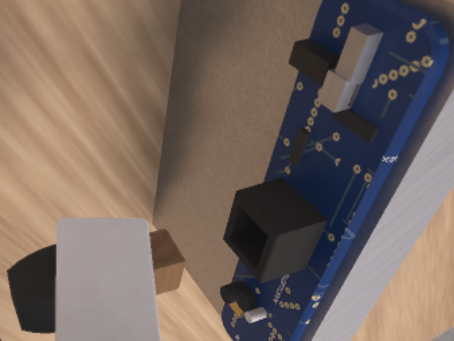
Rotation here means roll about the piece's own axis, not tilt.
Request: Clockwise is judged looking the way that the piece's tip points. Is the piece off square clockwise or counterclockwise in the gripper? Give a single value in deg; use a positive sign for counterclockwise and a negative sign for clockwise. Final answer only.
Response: 7

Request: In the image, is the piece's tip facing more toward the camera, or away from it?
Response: Away

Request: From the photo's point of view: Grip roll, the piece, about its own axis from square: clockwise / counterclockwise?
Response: Counterclockwise
